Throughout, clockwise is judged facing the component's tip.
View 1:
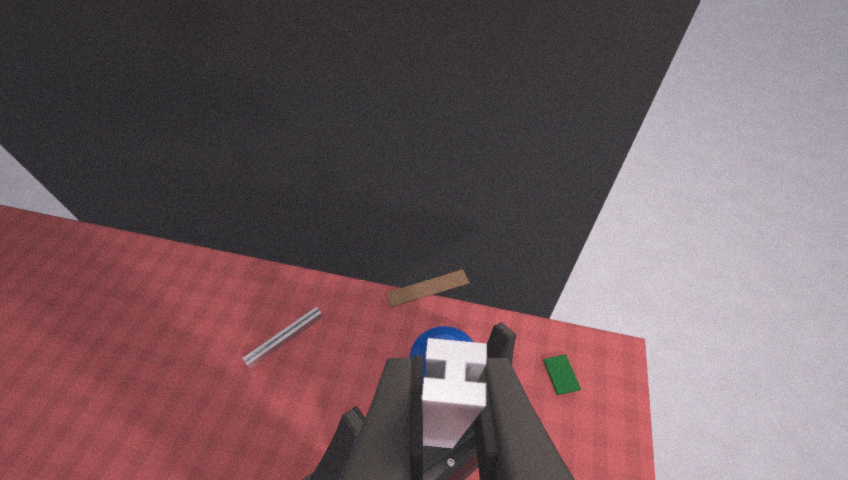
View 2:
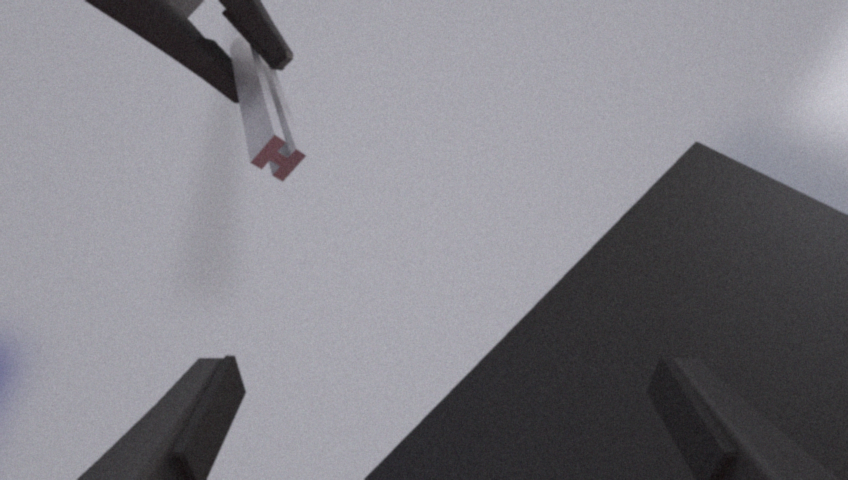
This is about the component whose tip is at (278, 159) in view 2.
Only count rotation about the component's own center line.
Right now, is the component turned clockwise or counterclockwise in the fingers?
Counterclockwise

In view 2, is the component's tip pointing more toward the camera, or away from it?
Toward

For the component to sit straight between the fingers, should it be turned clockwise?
Yes
